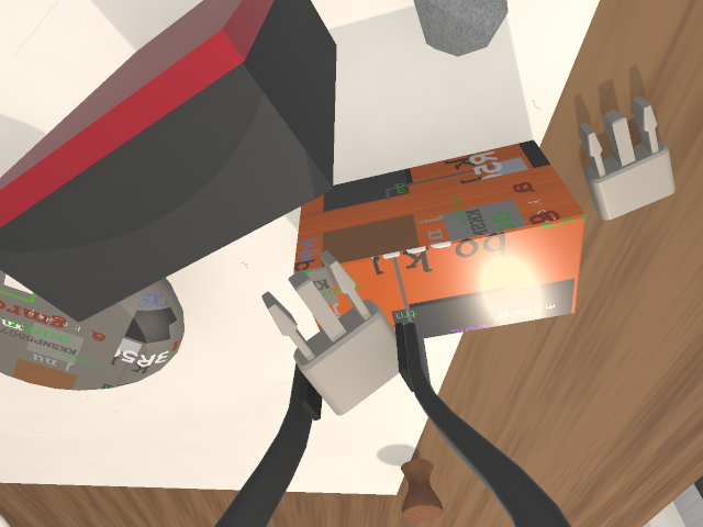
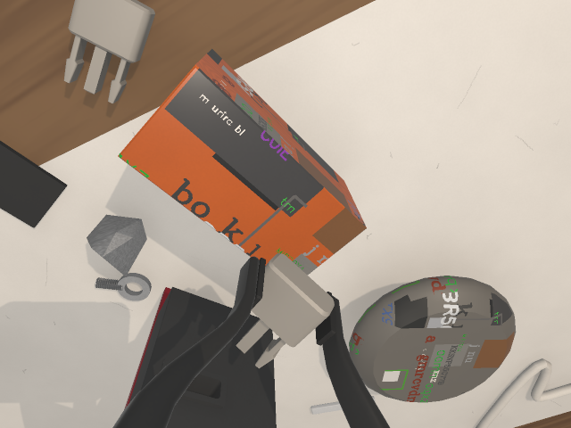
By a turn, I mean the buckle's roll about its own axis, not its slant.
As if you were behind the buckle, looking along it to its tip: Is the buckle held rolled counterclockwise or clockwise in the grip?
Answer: Clockwise
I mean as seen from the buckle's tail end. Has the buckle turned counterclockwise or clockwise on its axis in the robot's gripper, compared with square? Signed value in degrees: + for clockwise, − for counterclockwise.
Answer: 26
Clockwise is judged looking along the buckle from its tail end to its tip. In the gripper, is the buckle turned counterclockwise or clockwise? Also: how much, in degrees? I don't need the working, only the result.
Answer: Clockwise, 26°
